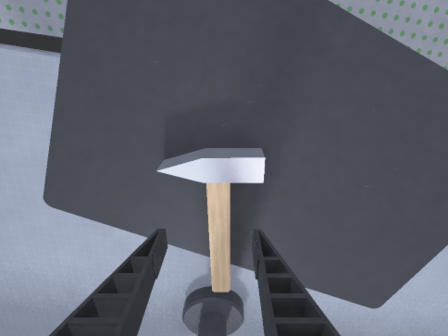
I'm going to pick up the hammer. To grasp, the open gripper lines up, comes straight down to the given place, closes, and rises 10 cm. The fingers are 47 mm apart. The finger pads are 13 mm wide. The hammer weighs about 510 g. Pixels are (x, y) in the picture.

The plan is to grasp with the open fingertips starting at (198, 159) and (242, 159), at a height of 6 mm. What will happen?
A finger hits the hammer on the way in.
